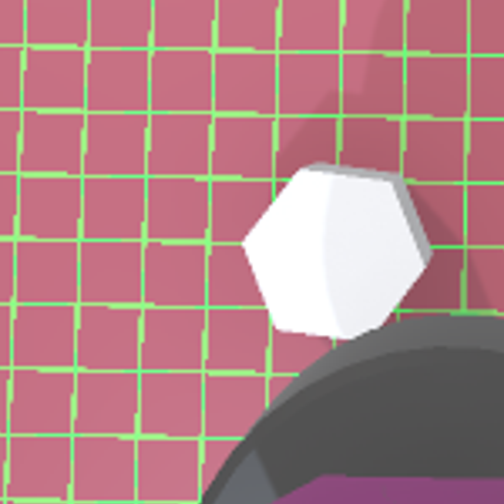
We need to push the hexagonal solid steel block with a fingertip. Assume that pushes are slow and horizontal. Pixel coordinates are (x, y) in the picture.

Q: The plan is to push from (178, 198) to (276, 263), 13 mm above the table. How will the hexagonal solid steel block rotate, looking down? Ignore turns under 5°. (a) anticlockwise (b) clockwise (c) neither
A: a
